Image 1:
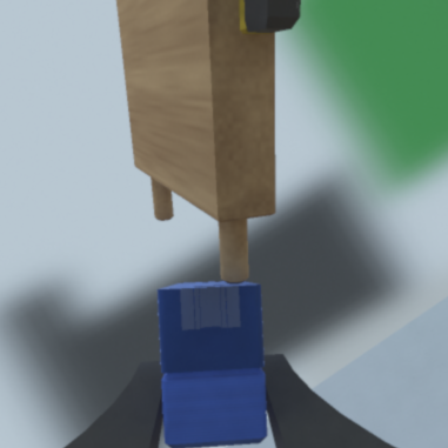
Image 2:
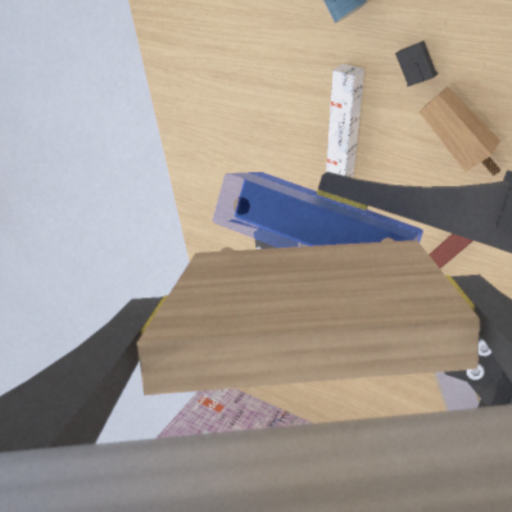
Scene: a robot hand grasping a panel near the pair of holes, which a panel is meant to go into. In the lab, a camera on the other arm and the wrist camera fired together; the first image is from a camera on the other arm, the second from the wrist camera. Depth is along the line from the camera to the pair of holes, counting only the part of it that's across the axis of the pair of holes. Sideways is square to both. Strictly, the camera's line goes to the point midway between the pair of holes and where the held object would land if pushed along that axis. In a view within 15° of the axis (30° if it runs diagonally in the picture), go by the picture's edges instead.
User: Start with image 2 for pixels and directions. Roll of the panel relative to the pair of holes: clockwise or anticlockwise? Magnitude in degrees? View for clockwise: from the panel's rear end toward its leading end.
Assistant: Anticlockwise, 19°

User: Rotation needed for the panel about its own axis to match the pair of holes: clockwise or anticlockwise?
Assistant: Clockwise

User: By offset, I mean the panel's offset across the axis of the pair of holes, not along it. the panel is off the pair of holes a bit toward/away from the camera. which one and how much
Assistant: toward, 1.2 mm

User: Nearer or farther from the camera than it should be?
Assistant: nearer
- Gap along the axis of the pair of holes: 8.0 mm
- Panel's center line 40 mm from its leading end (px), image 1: (176, 12)
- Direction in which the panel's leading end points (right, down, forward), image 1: [0.02, 0.92, 0.38]

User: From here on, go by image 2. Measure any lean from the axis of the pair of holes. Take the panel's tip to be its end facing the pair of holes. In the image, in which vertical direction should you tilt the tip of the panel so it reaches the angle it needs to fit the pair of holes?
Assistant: Down

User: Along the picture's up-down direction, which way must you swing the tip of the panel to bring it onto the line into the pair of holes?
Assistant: Downward
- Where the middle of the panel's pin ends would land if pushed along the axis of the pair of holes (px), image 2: (318, 245)
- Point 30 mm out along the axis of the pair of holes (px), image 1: (202, 137)

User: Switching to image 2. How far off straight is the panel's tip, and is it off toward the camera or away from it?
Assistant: 16°, away from the camera

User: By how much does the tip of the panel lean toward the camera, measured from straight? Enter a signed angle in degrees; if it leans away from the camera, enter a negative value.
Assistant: -16°
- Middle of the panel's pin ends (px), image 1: (193, 243)
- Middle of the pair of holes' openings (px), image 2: (307, 230)
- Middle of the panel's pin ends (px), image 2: (308, 249)

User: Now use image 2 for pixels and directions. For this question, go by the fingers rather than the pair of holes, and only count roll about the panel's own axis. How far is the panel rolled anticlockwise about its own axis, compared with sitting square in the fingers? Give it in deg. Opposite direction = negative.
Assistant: 0
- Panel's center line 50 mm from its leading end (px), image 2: (313, 333)
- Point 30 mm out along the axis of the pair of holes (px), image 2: (262, 247)
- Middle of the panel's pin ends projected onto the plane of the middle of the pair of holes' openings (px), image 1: (195, 284)
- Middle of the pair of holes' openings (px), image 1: (209, 283)
